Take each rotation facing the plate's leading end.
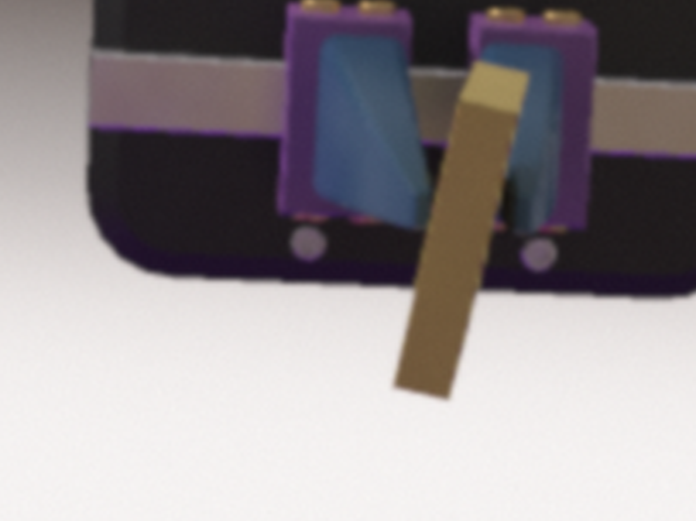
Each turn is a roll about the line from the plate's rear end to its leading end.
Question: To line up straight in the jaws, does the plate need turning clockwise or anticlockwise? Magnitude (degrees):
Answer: Anticlockwise, 10°
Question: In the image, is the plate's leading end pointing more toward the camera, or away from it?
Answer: Toward
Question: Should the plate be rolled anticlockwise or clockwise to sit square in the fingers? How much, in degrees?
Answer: Anticlockwise, 10°
